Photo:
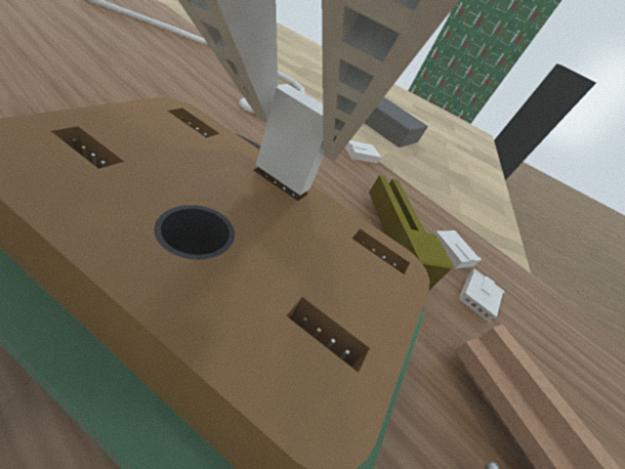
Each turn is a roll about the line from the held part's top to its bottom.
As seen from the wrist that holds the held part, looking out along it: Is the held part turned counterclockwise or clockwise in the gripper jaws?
clockwise
